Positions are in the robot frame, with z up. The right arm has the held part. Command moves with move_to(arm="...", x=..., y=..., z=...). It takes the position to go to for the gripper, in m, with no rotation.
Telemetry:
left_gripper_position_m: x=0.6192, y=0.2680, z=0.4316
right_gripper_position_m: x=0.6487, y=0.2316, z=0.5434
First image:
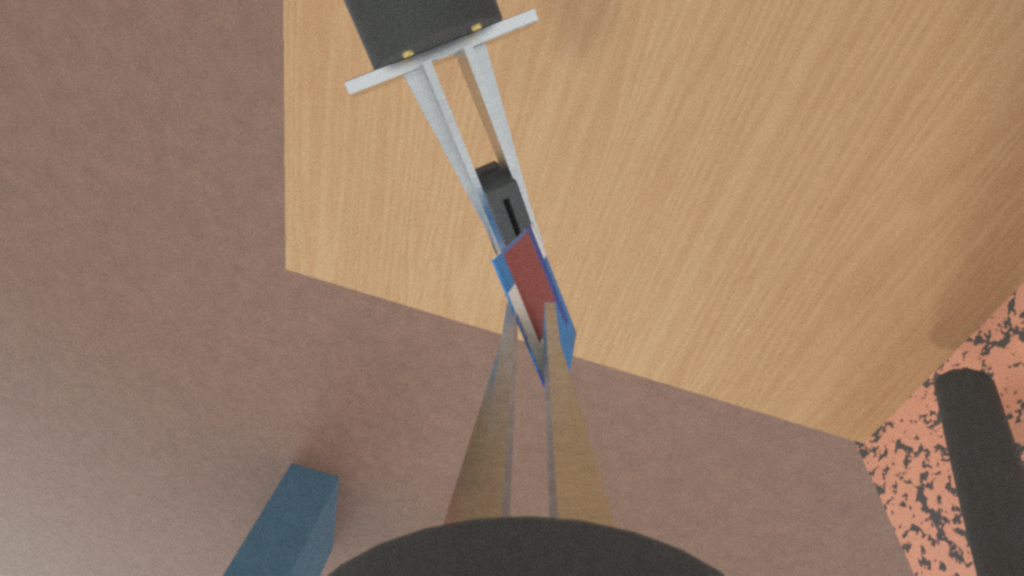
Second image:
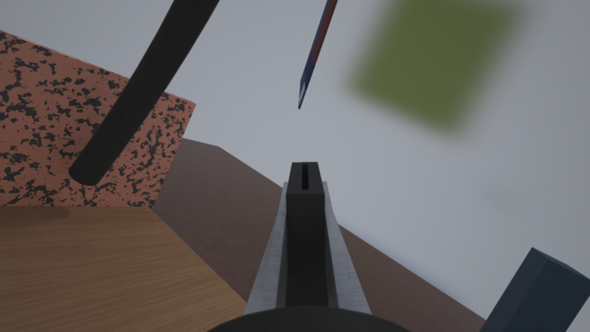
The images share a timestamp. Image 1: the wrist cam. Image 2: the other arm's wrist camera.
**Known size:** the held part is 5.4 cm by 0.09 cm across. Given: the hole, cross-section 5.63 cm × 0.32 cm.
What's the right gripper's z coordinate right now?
0.5434 m
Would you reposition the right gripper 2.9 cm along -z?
move_to(arm="right", x=0.6487, y=0.2316, z=0.5144)
